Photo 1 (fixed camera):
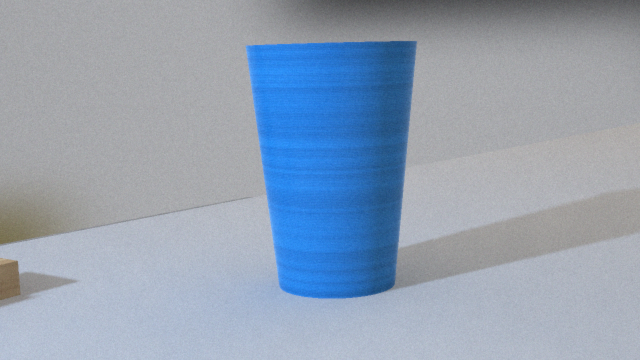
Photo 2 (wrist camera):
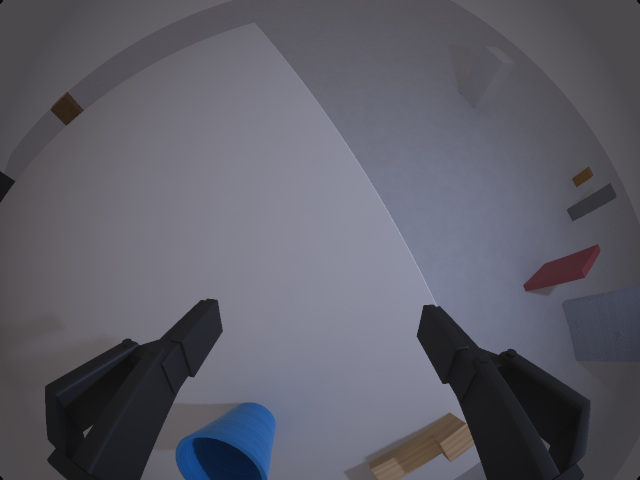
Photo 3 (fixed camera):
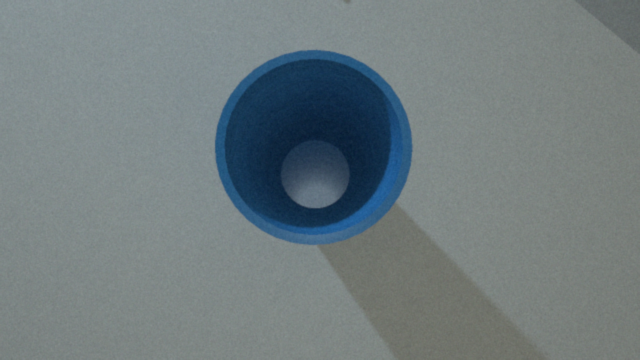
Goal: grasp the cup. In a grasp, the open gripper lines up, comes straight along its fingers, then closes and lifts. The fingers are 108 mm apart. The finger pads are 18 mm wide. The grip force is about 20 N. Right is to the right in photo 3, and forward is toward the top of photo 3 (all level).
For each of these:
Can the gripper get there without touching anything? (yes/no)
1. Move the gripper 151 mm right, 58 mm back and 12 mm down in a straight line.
yes
